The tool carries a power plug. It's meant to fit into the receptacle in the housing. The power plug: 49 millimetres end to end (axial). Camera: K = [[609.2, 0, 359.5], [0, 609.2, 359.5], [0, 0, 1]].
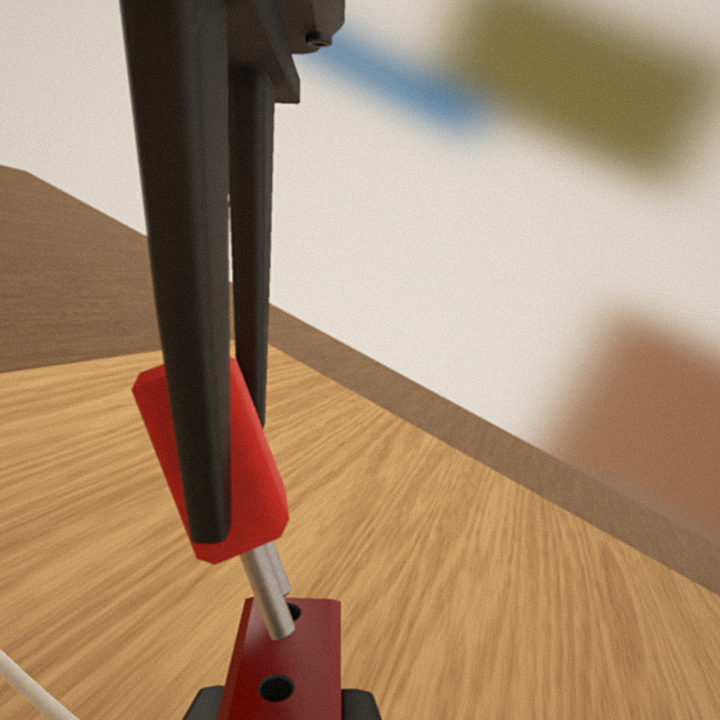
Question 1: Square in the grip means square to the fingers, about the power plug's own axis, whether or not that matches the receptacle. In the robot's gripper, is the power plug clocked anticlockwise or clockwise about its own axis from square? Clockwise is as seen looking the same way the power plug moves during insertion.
Anticlockwise

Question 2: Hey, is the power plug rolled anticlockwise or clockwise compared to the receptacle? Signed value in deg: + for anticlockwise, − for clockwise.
9

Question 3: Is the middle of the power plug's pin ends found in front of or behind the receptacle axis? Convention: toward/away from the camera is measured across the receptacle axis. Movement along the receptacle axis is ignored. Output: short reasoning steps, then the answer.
Tip at (282, 613), receptacle at (281, 647)
Gap along the axis ≈ 5.4 mm
Pushed straight in, it lands at (282, 638)
Its miss has a component of 8.9 px away from the viewer
Scale that way ≈ 3.85 px/mm
Offset = 8.9 / 3.85 = 2.3 mm
Answer: Behind

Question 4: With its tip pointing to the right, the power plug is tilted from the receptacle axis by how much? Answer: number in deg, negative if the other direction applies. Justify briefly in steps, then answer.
Tip at (282, 613)
20 mm back along its center line: (243, 511)
If it were straight, that would be at (285, 514)
The difference has a component of 43.1 px to the left
At about 5.67 px/mm, that's 43.1 / 5.67 = 7.6 mm
Its tail end leans asin(7.6 / 20) = 22° that way, so its tip points to the right
Answer: 22

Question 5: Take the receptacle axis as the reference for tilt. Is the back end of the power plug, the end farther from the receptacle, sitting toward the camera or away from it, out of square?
Away from it

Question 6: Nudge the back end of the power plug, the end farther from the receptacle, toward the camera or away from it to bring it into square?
Toward the camera

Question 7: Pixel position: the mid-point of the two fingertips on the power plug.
(235, 474)

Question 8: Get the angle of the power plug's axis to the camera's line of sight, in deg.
70 deg

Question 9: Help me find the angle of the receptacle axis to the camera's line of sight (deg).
50 deg

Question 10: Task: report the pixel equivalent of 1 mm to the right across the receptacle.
5.5

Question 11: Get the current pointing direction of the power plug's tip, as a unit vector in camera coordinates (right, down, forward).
[0.35, 0.94, 0.03]
